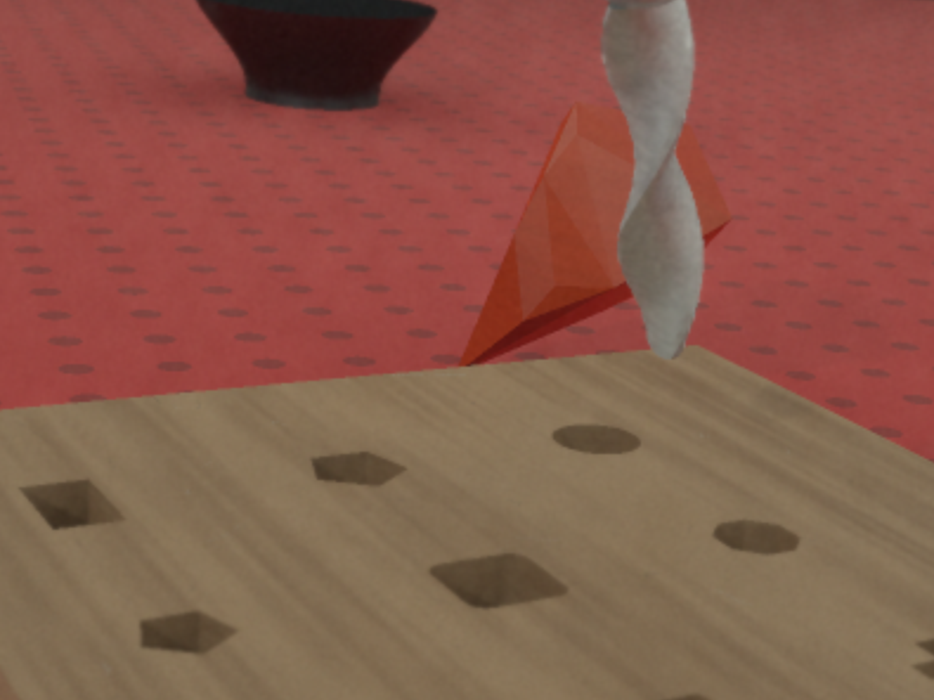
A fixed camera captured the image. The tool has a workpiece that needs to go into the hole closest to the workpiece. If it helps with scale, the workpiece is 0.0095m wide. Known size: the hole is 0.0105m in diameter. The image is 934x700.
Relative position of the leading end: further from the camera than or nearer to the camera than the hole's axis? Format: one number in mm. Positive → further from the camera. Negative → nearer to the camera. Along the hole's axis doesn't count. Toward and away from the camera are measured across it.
-4.3

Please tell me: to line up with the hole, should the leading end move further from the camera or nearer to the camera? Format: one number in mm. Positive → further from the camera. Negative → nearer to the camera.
4.3

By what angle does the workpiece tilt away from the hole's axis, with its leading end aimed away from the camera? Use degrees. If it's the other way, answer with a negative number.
18

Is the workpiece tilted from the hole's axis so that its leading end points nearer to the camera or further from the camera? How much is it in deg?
further, 18°

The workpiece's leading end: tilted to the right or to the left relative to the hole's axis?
right
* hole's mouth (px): (596, 439)
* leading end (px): (665, 336)
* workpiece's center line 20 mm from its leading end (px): (655, 180)
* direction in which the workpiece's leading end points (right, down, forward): [0.05, 0.82, 0.58]
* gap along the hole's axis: 14.5 mm
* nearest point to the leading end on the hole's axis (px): (607, 320)
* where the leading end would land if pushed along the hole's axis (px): (653, 456)
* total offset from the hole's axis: 8.1 mm
